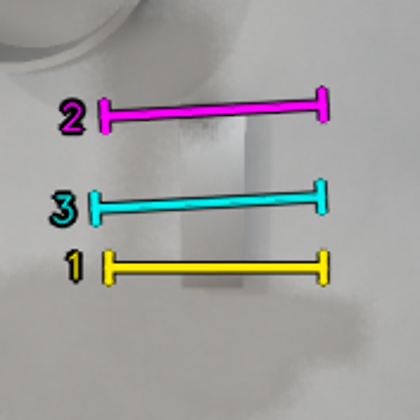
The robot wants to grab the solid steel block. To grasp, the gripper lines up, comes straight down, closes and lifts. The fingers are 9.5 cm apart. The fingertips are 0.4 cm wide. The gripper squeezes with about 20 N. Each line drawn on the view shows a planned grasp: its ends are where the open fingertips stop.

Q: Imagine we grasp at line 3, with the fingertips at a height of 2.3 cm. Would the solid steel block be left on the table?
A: Yes.
